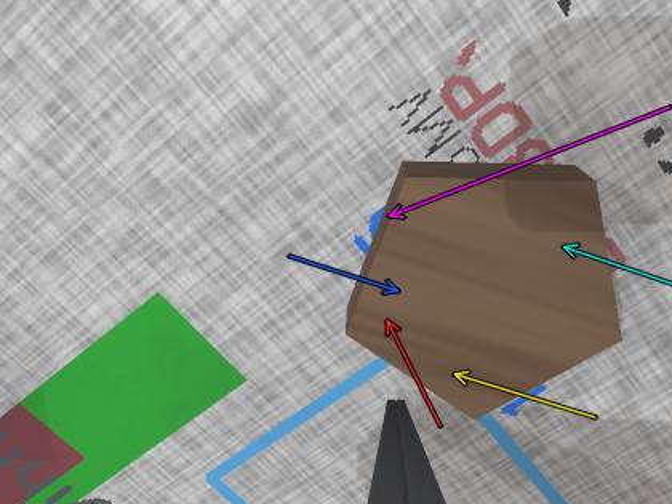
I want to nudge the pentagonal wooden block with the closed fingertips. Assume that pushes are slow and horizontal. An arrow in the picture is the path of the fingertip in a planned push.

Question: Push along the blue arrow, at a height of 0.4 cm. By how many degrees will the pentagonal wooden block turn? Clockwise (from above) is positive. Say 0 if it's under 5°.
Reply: -12
